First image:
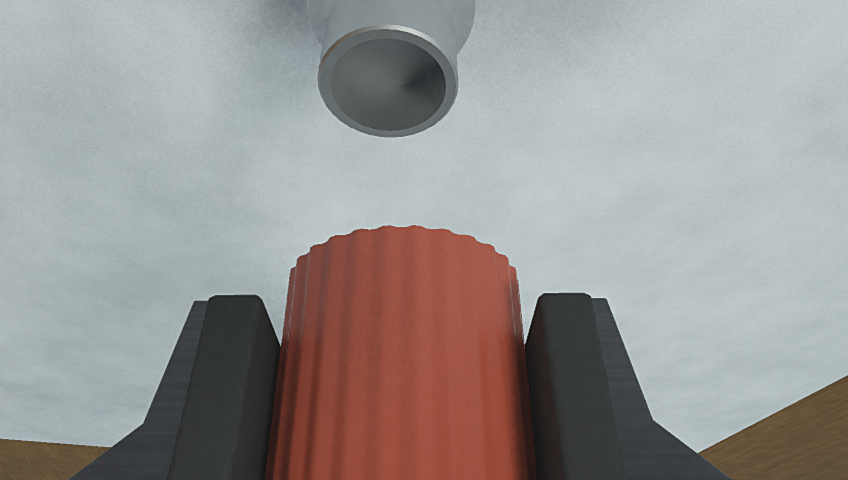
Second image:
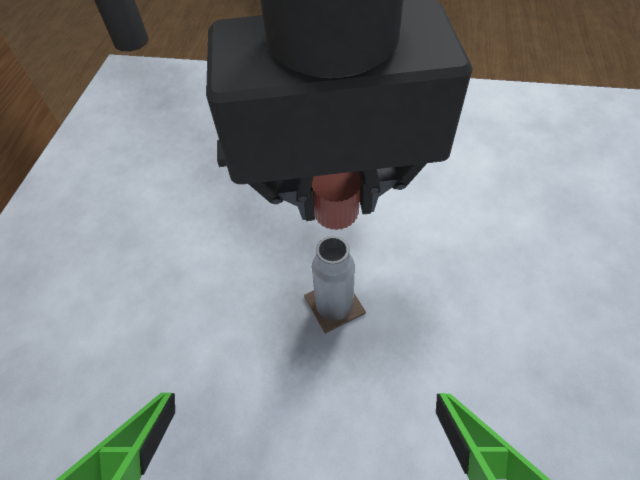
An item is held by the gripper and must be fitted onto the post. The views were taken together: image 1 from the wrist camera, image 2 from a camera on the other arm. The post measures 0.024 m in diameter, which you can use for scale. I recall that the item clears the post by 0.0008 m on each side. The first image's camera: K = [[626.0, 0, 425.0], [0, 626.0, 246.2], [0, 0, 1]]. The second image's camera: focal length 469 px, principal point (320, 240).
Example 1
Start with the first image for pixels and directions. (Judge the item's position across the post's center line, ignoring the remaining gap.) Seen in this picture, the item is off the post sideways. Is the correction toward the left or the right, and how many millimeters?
Toward the left, 3.1 mm
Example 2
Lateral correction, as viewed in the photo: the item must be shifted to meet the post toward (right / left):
Left
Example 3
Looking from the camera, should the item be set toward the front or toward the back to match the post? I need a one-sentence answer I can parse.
It should be set toward the back.
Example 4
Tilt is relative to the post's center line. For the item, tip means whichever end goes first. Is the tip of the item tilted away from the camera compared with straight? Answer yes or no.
no
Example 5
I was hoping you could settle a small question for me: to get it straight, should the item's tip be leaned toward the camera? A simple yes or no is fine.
No
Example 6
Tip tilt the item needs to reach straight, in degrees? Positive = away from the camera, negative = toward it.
+4°
